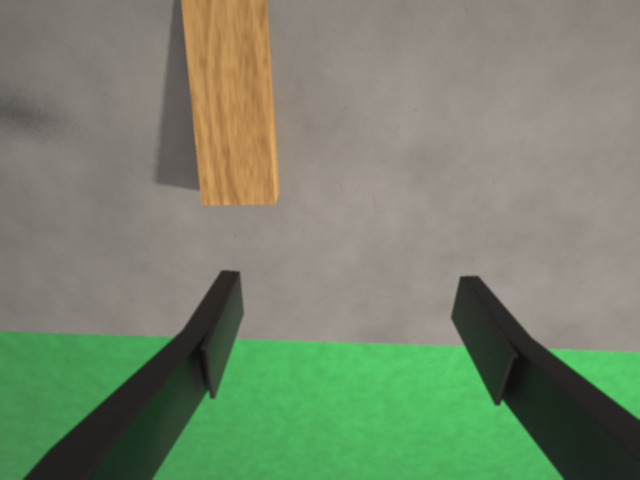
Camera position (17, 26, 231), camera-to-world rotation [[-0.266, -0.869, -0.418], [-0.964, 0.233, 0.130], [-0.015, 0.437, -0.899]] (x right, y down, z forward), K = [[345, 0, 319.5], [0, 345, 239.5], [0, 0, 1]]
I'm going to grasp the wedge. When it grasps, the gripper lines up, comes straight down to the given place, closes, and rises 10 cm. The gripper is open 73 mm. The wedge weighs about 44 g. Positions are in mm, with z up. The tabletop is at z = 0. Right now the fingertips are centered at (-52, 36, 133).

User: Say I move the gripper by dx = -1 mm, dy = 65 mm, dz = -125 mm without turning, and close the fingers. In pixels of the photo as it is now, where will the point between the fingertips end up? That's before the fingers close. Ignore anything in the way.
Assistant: (247, 211)

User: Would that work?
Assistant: No.
